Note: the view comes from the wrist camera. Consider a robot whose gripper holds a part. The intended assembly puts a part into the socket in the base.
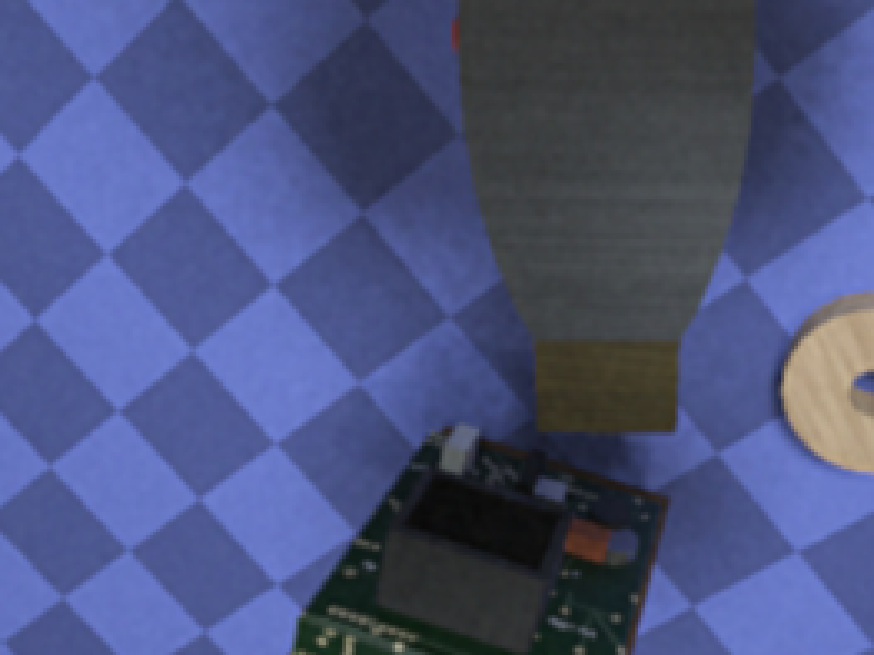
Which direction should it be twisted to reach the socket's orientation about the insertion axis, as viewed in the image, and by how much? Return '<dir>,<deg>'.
clockwise,11

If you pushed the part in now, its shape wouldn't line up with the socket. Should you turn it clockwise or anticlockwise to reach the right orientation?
Turn it clockwise.

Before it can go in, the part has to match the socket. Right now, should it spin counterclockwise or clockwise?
clockwise

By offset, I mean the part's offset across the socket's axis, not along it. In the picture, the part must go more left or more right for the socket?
More left

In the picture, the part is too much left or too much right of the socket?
Too much right

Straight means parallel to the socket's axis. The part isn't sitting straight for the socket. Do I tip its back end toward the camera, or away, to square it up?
Away

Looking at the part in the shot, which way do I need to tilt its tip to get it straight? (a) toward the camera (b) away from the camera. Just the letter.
a

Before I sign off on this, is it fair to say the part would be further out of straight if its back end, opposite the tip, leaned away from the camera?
No

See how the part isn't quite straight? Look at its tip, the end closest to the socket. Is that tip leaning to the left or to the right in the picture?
Right

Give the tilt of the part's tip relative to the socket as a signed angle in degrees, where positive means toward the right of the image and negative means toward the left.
+12°

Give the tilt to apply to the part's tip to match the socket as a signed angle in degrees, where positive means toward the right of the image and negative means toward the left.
-12°
